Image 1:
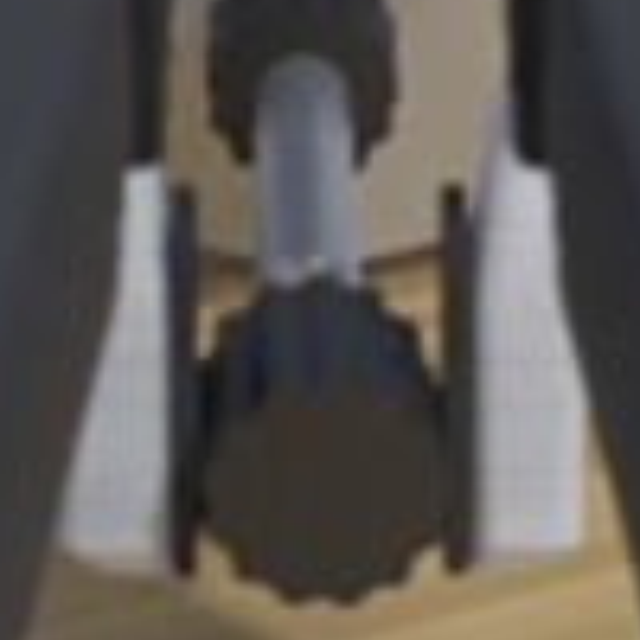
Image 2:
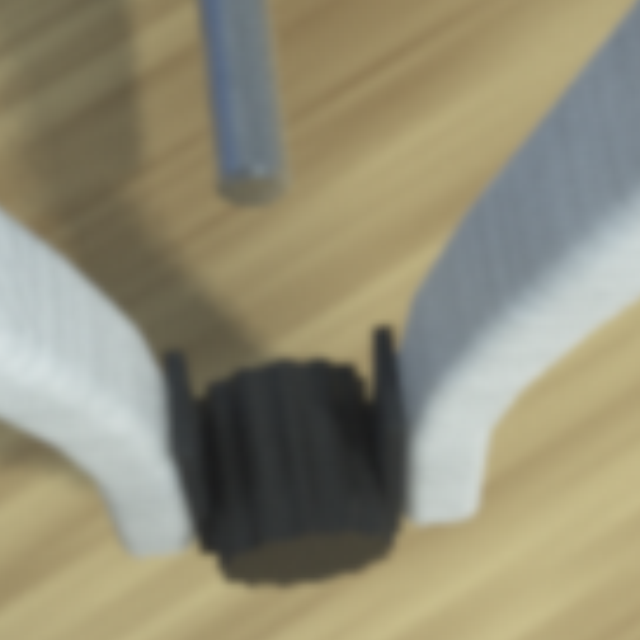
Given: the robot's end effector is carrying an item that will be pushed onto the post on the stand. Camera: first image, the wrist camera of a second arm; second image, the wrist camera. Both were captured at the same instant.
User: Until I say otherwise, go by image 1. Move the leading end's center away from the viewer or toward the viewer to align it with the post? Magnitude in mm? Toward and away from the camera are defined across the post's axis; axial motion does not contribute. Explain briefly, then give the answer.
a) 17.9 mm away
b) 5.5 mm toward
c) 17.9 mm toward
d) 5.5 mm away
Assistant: Image 1: leading end at [313, 383], post at [306, 306]
Image 2: leading end at [280, 393], post at [254, 192]
Let g be the gap along the axis, d the offset away from image 1's camera, and s the offset to the right in image 1
s ≈ 0.4 mm
In image 1 it looks 4.8 mm out along the axis: 0.43 g + 0.9 d = 4.8
In image 2 it looks 17.3 mm out along the axis: 0.88 g + 0.48 d - 0.01 s = 17.3
Solving: g = 22.7 mm, d = -5.5 mm
=> d
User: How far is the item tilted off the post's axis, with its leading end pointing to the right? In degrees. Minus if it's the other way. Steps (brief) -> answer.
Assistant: Leading end at [313, 383]
10 mm back along its center line: [322, 455]
If it were straight, that would be at [315, 455]
The difference has a component of 6.7 px to the right
At about 16.35 px/mm, that's 6.7 / 16.35 = 0.4 mm
Its back end leans asin(0.4 / 10) = 2° that way, so its leading end points to the left
=> -2
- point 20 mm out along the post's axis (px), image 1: [309, 439]
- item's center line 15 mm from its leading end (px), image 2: [306, 555]
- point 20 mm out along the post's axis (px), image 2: [277, 388]
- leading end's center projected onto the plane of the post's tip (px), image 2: [253, 163]
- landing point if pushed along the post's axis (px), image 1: [310, 236]
